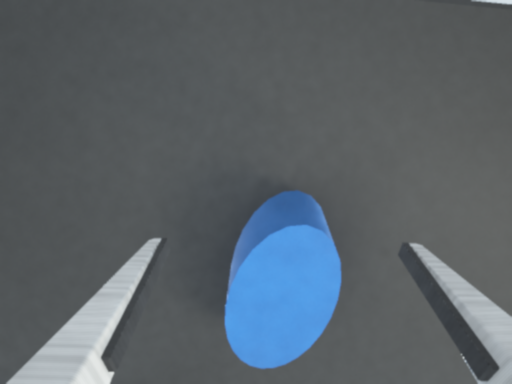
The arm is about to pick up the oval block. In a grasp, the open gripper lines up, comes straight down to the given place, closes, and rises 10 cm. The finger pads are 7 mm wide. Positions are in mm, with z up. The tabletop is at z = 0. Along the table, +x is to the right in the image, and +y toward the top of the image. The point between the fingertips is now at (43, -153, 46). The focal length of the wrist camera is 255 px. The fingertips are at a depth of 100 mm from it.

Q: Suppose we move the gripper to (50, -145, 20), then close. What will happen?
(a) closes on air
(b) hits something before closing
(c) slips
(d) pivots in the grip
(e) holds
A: a

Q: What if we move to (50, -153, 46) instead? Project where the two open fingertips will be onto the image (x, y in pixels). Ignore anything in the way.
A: (187, 244) and (417, 248)
